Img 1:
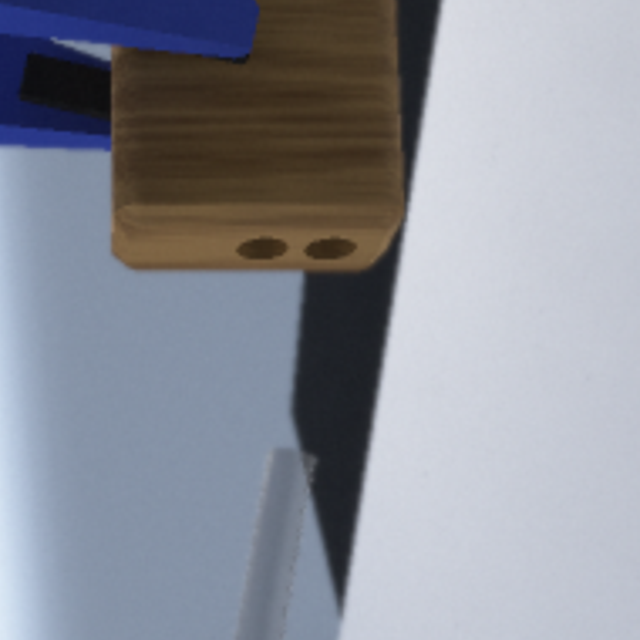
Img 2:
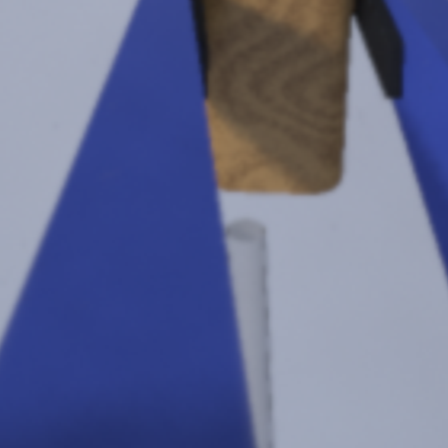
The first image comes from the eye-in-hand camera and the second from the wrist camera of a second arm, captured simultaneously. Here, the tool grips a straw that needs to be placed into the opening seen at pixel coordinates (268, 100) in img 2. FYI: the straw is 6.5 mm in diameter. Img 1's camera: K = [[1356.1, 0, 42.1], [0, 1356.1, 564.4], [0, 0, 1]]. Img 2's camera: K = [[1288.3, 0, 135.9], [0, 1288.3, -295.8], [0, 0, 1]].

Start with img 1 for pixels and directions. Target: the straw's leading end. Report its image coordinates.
[290, 456]
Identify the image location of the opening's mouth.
[262, 249]
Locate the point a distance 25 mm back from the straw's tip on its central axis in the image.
[259, 630]
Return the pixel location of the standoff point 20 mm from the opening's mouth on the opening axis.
[265, 385]
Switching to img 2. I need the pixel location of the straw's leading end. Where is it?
[245, 230]
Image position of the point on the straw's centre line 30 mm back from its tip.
[252, 393]
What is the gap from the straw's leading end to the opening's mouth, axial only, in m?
0.0293 m
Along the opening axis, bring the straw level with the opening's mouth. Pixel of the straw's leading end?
[248, 83]
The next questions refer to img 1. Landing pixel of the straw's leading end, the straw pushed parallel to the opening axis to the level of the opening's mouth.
[285, 257]
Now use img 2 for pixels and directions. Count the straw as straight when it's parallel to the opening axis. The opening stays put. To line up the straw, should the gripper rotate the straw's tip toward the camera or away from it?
Rotate the tip 11° toward the camera.
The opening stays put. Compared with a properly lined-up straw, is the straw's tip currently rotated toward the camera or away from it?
The tip is rotated 11° away from the camera.
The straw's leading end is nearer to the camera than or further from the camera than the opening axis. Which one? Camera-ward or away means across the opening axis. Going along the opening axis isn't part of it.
further
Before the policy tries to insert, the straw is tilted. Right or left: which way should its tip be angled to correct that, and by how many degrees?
Right, 3 degrees
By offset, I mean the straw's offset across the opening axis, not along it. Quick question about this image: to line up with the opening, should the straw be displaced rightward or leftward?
It should be displaced rightward.
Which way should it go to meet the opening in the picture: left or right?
Right
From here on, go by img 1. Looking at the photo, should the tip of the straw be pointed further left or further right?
It should be pointed further left.
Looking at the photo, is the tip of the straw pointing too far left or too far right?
It's pointing too far right.
